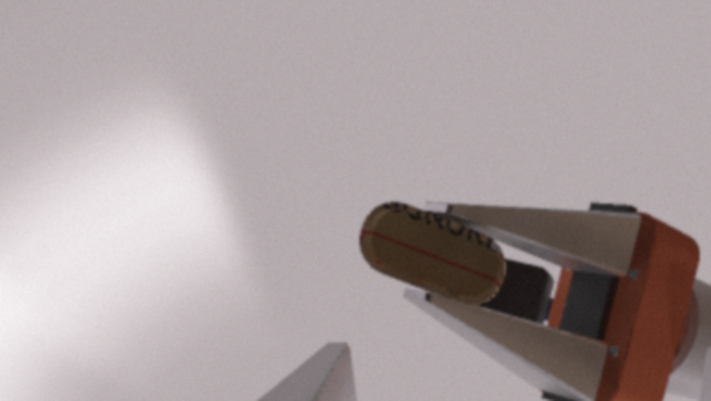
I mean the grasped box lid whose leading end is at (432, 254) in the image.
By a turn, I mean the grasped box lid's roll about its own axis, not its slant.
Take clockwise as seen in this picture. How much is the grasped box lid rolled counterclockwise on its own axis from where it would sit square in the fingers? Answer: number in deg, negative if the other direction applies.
-7
